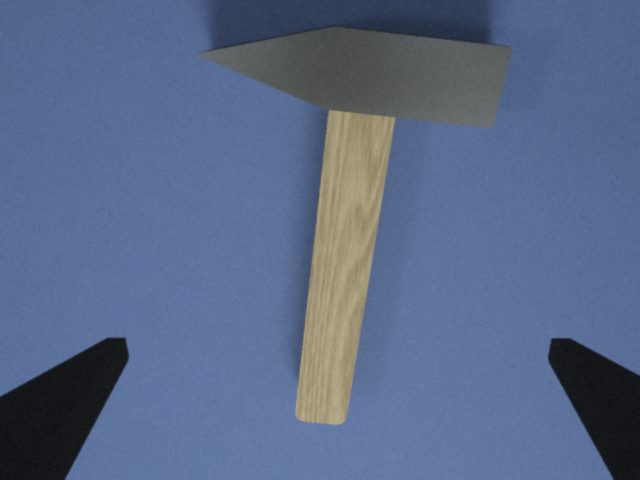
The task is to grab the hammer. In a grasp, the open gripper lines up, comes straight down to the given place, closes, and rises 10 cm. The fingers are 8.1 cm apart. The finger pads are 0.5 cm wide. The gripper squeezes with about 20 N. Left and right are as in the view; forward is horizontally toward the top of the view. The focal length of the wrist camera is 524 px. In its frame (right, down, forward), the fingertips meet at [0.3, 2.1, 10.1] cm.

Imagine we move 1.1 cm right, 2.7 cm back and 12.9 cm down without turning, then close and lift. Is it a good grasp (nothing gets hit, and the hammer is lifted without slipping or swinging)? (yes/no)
no

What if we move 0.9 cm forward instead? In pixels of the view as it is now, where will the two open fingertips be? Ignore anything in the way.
[120, 308] and [557, 308]
